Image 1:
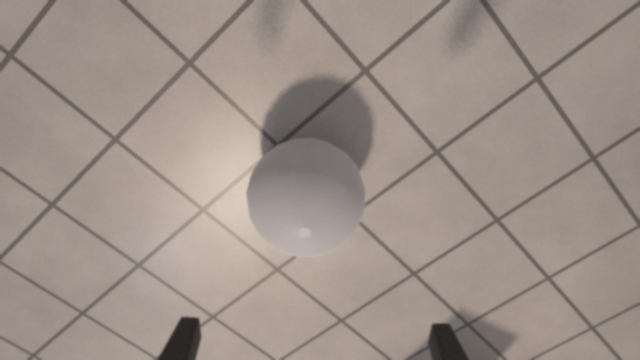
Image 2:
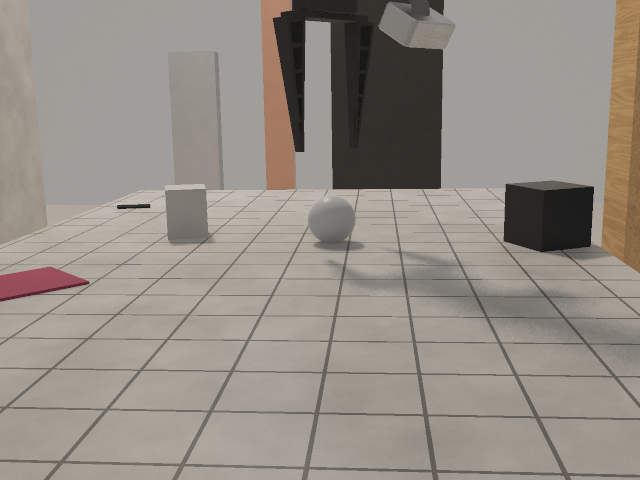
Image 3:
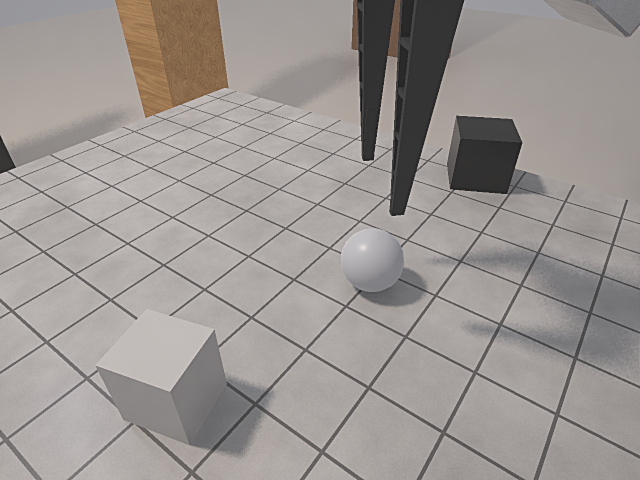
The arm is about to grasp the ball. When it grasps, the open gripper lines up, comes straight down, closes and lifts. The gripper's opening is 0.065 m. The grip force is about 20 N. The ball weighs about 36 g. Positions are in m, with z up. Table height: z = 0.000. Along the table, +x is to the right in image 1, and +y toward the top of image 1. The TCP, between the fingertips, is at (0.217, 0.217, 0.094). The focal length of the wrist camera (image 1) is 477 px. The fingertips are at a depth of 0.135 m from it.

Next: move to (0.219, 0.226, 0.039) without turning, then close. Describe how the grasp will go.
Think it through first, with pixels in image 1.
Open fingertips: (233, 196) and (407, 201)
Their height above the table: 0.039 m
Way in: clear.
The fingers overlap it by 0.008 m from their tips.
They meet a corner or a slope.
That's too steep for friction to hold.
Answer: It slips out of the fingers as they lift.
